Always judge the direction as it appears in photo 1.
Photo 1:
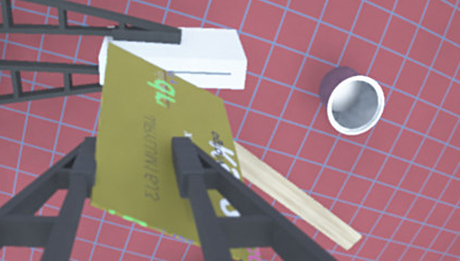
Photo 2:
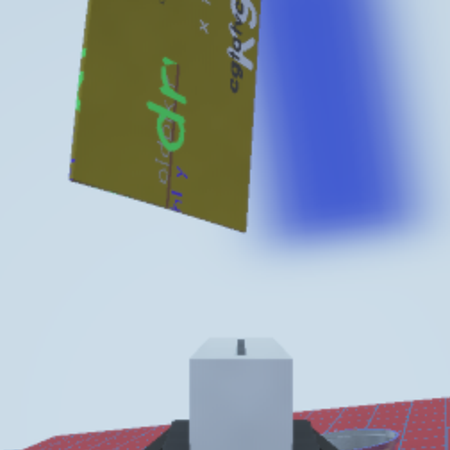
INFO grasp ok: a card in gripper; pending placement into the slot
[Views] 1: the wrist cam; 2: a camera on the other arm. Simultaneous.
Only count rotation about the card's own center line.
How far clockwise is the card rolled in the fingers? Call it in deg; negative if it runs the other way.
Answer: 30
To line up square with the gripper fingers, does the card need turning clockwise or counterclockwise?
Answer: Counterclockwise
